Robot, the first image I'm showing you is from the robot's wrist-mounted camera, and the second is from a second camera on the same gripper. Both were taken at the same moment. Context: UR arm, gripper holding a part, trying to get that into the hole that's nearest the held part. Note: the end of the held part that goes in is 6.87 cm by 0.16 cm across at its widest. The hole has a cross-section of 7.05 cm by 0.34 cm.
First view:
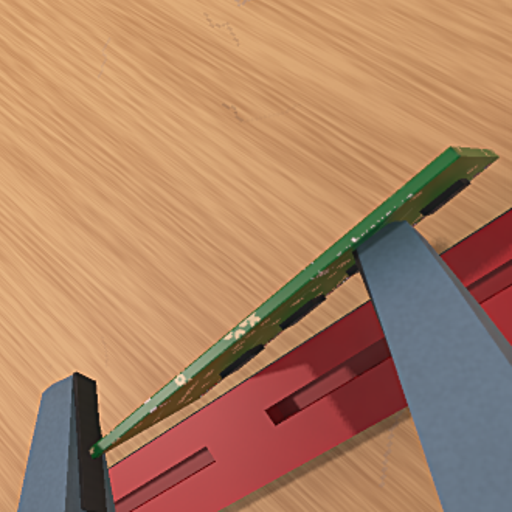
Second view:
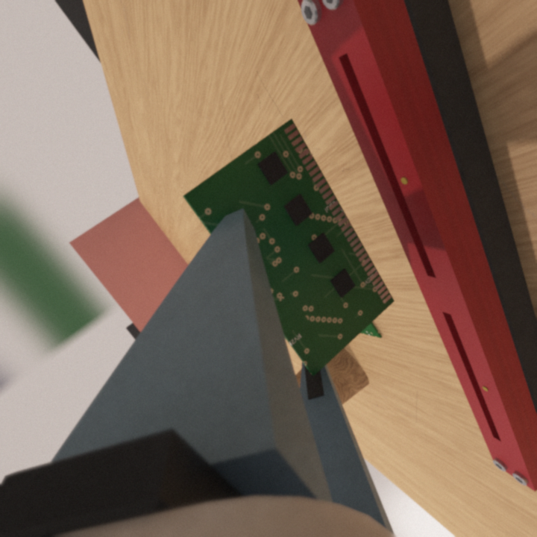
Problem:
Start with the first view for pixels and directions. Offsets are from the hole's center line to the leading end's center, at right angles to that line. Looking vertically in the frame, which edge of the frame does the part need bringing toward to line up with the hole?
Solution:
The bottom edge
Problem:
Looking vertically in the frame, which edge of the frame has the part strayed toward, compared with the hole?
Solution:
The top edge
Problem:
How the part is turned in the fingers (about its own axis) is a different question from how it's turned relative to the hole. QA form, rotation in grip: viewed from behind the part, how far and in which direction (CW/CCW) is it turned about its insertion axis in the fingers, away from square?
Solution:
13° CCW
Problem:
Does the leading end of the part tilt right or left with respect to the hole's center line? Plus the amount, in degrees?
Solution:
1 degree right
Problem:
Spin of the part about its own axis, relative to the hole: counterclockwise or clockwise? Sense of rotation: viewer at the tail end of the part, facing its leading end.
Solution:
Counterclockwise
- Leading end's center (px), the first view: (329, 288)
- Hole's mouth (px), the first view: (426, 323)
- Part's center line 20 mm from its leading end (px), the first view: (290, 305)
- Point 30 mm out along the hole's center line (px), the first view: (389, 357)
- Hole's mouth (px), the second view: (393, 180)
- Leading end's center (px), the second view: (347, 218)
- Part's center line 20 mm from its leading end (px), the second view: (300, 257)
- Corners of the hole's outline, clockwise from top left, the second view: (338, 57), (346, 53), (436, 278), (427, 275)
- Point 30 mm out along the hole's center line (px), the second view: (314, 242)
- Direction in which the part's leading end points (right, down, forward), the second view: [0.76, -0.62, 0.22]
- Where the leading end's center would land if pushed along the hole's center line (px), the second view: (371, 199)
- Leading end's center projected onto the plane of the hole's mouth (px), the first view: (345, 281)
